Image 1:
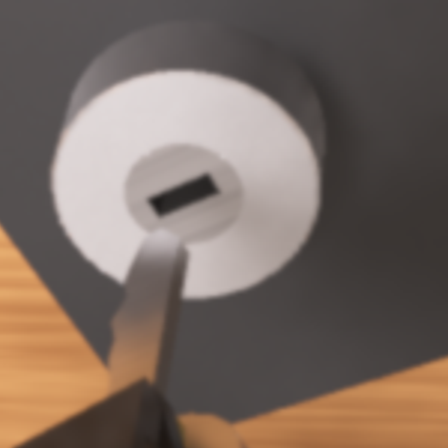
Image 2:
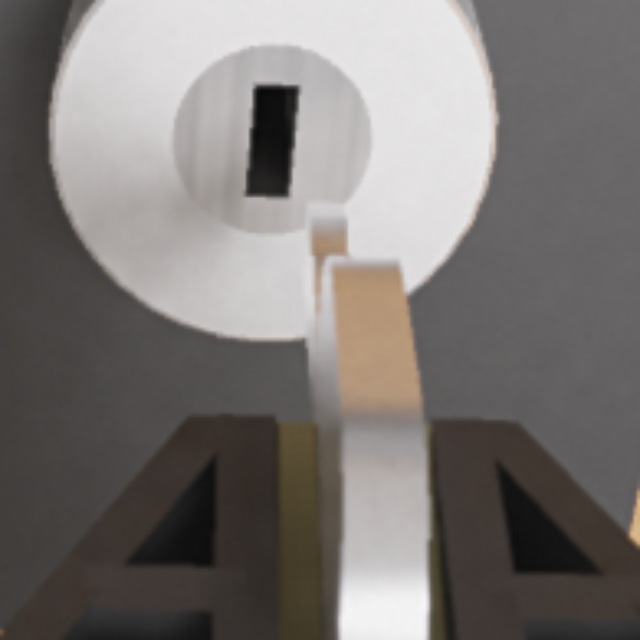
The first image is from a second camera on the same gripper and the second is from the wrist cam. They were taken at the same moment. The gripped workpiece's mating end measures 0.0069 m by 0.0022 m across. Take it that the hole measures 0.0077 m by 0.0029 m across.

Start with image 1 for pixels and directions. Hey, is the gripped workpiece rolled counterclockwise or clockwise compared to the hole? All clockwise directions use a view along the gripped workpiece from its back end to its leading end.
counterclockwise
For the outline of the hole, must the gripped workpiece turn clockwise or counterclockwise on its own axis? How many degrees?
3° clockwise
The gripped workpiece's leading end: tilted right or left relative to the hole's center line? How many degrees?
0°
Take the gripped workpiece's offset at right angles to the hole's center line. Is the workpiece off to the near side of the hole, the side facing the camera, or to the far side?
near
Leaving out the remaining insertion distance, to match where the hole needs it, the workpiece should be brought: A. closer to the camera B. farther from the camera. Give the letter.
B
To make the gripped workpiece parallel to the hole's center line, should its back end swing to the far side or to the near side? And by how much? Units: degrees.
0°
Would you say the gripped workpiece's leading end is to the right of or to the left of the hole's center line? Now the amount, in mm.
1.6 mm left
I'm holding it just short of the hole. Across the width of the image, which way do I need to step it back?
To the right.
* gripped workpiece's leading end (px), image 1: x=158, y=240
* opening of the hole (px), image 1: x=183, y=195
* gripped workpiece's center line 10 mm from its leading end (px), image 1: x=146, y=304
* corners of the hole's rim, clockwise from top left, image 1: x=145, y=198, x=208, y=171, x=221, y=192, x=158, y=218
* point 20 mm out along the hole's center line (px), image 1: x=160, y=318
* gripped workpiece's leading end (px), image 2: x=323, y=218
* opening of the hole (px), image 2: x=272, y=141
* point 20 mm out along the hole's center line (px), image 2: x=276, y=273
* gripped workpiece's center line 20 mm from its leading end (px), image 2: x=335, y=371
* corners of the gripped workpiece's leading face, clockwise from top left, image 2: x=306, y=202, x=341, y=202, x=340, y=234, x=304, y=234
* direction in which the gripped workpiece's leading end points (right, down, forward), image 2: [0.03, -0.57, 0.82]
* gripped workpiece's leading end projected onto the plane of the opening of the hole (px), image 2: x=318, y=147
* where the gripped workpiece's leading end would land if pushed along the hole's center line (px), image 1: x=171, y=173
